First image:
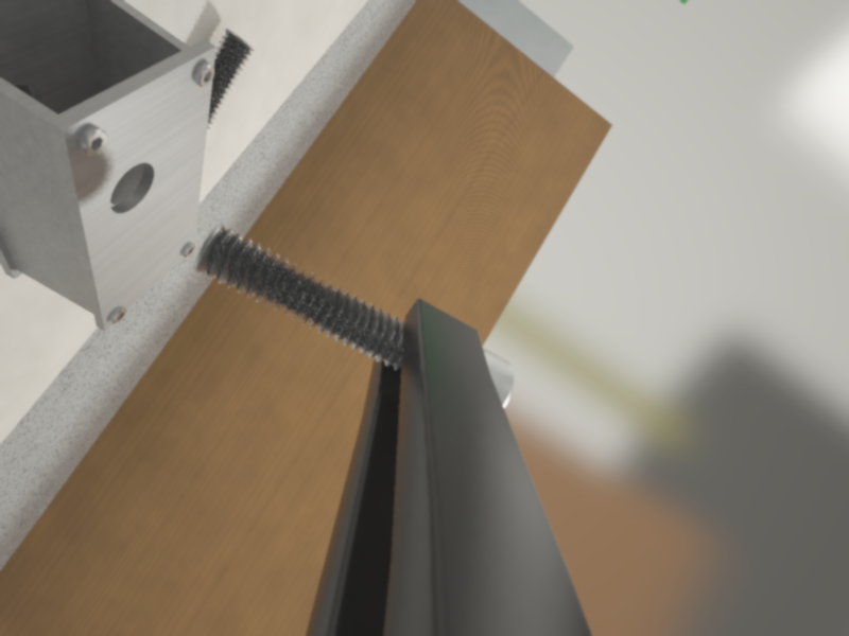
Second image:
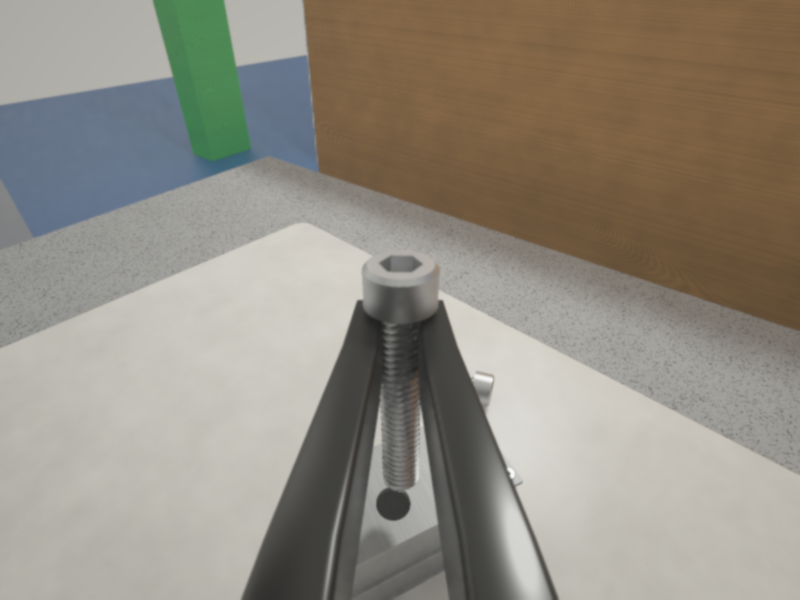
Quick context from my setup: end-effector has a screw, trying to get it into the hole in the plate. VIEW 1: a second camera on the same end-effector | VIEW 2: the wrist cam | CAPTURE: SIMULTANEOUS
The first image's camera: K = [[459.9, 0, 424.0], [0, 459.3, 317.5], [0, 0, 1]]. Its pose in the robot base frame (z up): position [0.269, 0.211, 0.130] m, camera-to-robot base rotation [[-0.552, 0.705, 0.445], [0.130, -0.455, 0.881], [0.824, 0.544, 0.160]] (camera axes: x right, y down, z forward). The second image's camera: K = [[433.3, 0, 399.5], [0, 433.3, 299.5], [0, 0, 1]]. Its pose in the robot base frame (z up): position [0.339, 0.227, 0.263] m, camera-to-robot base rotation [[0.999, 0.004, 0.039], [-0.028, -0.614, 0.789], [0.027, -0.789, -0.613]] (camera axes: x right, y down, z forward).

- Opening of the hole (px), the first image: (133, 188)
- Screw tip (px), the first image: (207, 246)
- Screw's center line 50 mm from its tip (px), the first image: (362, 326)
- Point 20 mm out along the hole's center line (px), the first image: (198, 230)
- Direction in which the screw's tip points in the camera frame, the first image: [-0.85, -0.46, -0.27]
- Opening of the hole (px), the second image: (393, 503)
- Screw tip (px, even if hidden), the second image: (400, 476)
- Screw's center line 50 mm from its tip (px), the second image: (400, 388)
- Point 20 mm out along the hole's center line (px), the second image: (394, 480)
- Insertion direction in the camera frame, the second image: [-0.03, 0.79, 0.61]
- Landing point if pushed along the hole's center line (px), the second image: (399, 504)
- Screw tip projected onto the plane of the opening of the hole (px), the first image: (129, 197)
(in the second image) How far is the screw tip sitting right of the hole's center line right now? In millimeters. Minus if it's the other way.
3
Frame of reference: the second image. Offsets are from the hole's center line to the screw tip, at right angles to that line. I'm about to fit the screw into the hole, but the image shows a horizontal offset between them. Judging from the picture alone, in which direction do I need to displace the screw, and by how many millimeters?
Left, 3 mm.
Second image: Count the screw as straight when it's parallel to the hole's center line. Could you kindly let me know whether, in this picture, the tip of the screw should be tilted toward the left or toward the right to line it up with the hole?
The tip should be tilted toward the left.
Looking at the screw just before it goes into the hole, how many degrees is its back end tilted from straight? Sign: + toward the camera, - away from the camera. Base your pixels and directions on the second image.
-8°
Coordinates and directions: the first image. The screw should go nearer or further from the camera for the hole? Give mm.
Nearer, 1 mm.
